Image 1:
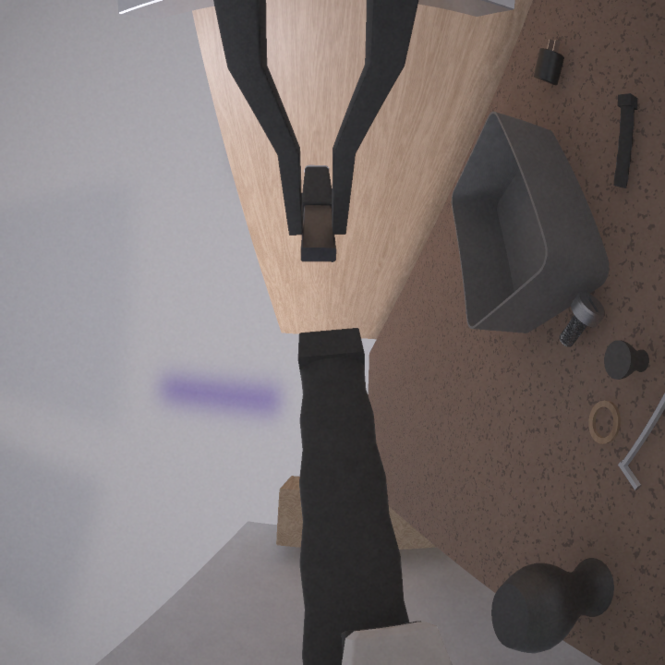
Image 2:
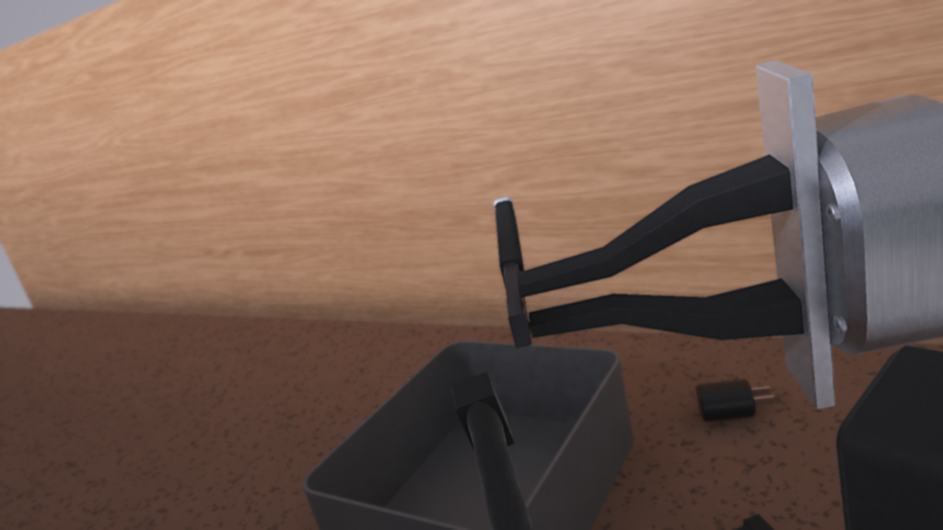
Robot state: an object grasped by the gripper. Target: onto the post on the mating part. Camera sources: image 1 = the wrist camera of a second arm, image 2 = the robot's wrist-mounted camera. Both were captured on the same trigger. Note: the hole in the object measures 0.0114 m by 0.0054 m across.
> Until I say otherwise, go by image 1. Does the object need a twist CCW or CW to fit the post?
It needs a 6° twist CW.
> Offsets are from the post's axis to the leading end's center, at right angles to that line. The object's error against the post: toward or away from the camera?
Away
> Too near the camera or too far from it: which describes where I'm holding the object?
Too far from it.
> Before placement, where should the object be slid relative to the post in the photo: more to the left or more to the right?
It should be slid more to the left.
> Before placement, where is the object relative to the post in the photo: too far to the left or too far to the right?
It's too far to the right.
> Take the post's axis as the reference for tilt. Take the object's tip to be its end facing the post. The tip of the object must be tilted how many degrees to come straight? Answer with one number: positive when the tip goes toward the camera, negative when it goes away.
+8°
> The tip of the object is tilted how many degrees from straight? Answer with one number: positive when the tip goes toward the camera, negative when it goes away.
-8°
